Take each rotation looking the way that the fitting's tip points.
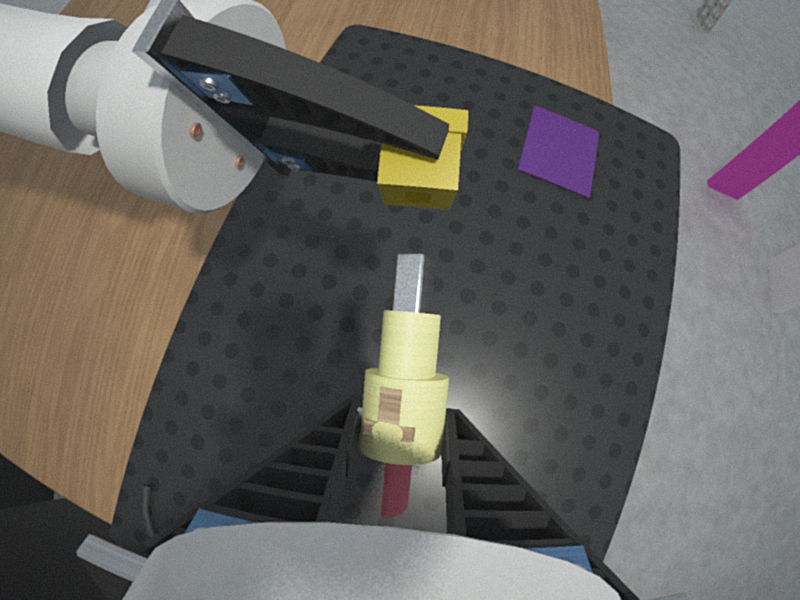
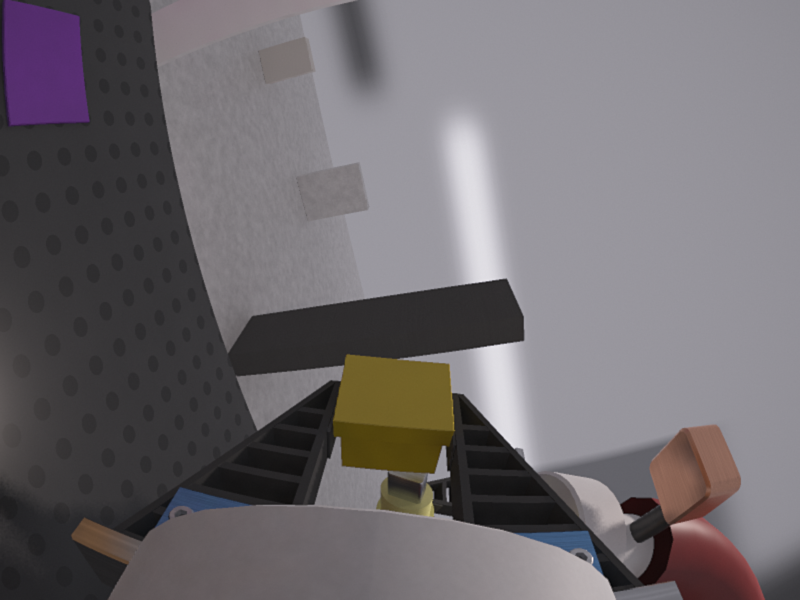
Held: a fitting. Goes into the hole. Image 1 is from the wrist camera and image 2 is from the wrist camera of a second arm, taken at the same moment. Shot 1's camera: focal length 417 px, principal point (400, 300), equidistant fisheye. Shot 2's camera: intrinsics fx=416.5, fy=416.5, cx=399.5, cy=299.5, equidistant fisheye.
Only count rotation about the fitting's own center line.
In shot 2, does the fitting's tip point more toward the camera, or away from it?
toward

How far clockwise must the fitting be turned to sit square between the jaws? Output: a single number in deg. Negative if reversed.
18

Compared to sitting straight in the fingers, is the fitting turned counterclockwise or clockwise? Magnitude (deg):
counterclockwise, 18°
